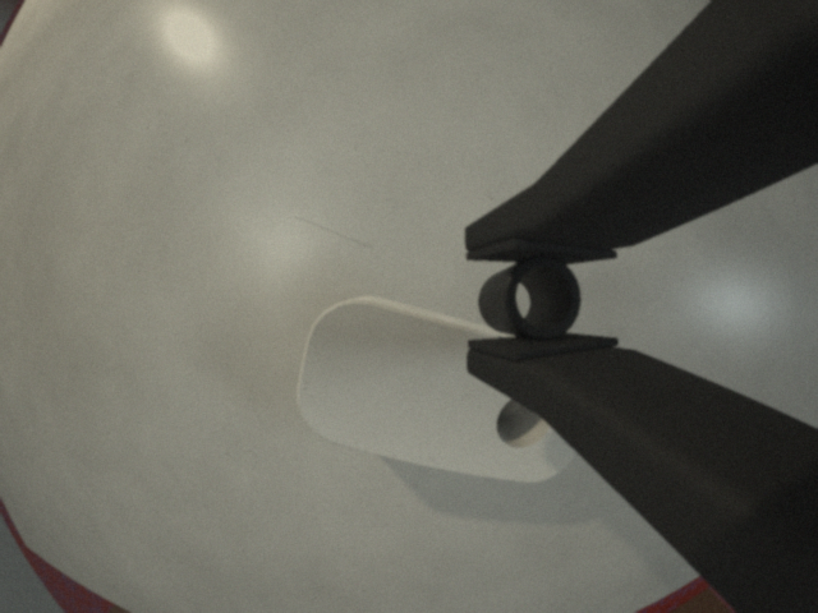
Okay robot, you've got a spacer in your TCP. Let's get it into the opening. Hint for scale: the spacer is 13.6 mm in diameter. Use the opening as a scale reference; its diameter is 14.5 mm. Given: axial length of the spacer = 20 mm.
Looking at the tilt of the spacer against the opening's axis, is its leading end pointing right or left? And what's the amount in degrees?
1 degree right
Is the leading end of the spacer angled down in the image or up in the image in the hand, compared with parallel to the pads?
down
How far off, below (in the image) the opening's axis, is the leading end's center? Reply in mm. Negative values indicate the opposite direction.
-29
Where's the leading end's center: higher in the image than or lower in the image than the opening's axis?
higher
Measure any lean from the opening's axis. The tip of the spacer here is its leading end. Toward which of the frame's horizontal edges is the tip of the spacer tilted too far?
Toward the bottom edge
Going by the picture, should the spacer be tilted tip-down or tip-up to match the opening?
tip-up
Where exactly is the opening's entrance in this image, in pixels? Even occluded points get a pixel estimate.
[524, 421]
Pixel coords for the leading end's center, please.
[508, 302]
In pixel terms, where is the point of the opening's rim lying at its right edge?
[551, 418]
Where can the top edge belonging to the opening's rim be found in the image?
[527, 393]
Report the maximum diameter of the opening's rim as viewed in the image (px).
60
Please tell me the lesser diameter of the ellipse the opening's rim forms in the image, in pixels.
49
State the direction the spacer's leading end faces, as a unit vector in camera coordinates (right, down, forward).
[0.00, 0.02, 1.00]
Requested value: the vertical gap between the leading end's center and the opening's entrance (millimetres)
3
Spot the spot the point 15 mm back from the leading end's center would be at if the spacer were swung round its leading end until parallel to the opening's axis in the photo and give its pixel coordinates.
[534, 306]
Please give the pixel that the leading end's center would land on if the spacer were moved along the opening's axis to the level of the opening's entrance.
[505, 301]
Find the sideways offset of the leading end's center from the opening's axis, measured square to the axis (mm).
30
